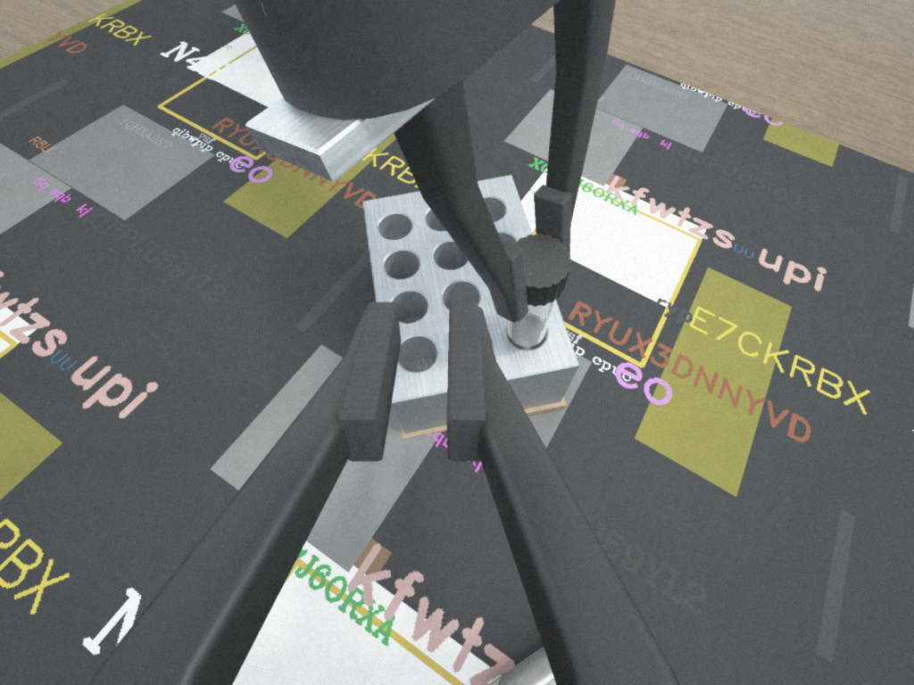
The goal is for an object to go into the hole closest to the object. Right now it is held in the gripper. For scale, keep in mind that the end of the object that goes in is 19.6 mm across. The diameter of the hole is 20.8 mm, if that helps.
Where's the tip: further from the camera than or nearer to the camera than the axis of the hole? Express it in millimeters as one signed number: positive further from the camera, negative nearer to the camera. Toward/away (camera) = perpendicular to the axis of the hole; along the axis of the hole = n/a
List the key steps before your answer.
Tip at (526, 329), hole at (526, 331)
Gap along the axis ≈ 4.5 mm
Pushed straight in, it lands at (525, 334)
Its miss has a component of 2.7 px nearer to the camera
Scale that way ≈ 1.67 px/mm
Offset = 2.7 / 1.67 = 1.6 mm
=> -1.6
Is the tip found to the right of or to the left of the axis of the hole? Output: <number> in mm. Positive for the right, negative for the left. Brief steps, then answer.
Tip at (526, 329), hole at (526, 331)
Gap along the axis ≈ 4.5 mm
Pushed straight in, it lands at (525, 334)
Its miss has a component of 0.9 px to the left
Scale that way ≈ 1.92 px/mm
Offset = 0.9 / 1.92 = 0.5 mm
=> -0.5
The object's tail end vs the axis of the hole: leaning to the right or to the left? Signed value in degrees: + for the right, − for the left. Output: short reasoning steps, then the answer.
Tip at (526, 329)
50 mm back along its center line: (535, 280)
If it were straight, that would be at (538, 272)
The difference has a component of 1.2 px to the left
At about 2.44 px/mm, that's 1.2 / 2.44 = 0.5 mm
Its tail end leans asin(0.5 / 50) = 1° that way, so its tip points to the right
=> -1
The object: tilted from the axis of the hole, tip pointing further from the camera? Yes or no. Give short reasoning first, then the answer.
If it were straight, the object would be seen about 29° from end-on
It's seen about 25° from end-on
Its tail end leans 29 - 25 = 4° nearer to the camera, so its tip points further from the camera
=> Yes
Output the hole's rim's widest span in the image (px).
40
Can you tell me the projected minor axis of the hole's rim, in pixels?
34
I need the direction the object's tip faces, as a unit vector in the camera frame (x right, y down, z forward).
[0.07, 0.39, 0.92]
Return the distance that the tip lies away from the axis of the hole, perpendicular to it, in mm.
1.7
